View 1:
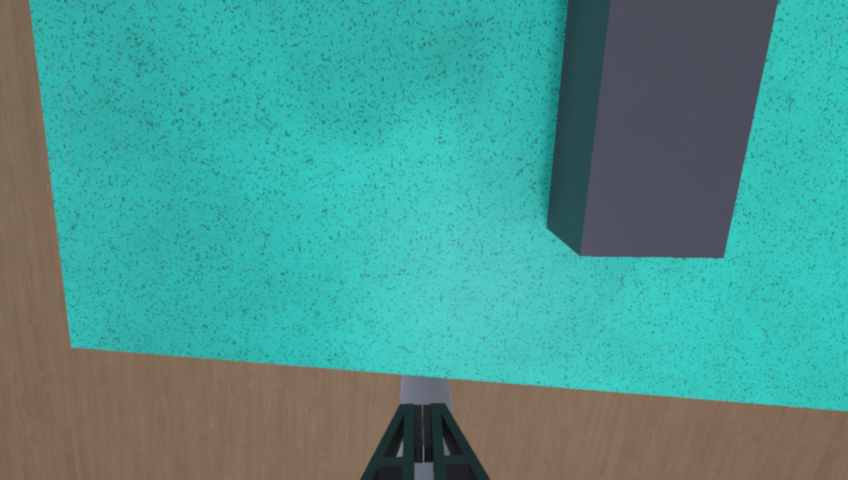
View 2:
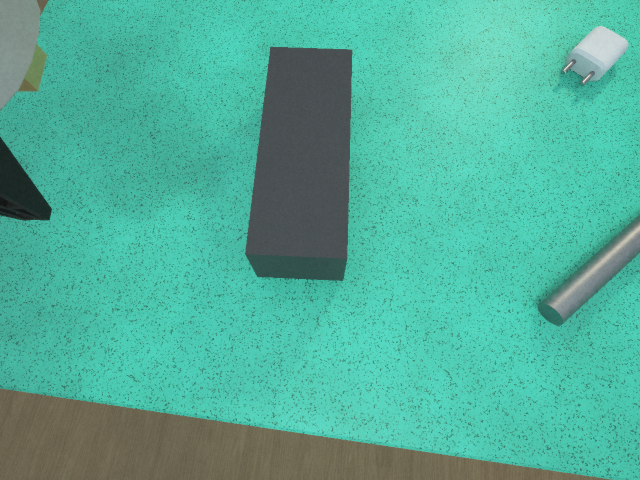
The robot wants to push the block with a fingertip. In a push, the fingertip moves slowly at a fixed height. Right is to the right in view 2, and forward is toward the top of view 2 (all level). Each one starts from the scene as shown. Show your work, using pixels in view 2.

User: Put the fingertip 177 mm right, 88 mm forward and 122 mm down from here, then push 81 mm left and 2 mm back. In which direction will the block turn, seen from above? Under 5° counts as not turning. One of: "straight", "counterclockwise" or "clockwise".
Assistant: Center of mass: [305, 160]
Path: [397, 178] to [293, 181]
Looking along the push, its line passes 11 mm left of the center of mass.
Pushing on the left turns it clockwise.
Answer: clockwise

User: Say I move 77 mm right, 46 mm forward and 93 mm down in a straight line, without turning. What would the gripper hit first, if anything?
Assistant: Path of the gripper's tip: [37, 214] to [259, 210]
Height above the table: 136 mm to 44 mm
After 118 mm, a finger hits the block at [250, 214].
Answer: The block

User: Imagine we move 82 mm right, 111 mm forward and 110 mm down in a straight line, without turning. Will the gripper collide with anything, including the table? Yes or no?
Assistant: Path of the gripper's tip: [37, 214] to [274, 143]
Height above the table: 136 mm to 27 mm
After 145 mm, a finger hits the block at [258, 151].
Answer: Yes

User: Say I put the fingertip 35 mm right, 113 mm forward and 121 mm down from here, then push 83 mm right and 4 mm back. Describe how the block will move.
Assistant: Center of mass: [305, 160]
Path: [217, 150] to [321, 154]
Looking along the push, its line passes 13 mm left of the center of mass.
Pushing on the left turns it clockwise.
Answer: It slides, and turns clockwise by about 20° (seen from above).

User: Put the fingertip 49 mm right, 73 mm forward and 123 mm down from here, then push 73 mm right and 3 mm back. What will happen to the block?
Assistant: Center of mass: [305, 160]
Path: [230, 195] to [325, 199]
Looking along the push, its line passes 26 mm right of the center of mass.
Pushing on the right turns it counterclockwise.
Answer: It slides, and turns counterclockwise by about 35° (seen from above).
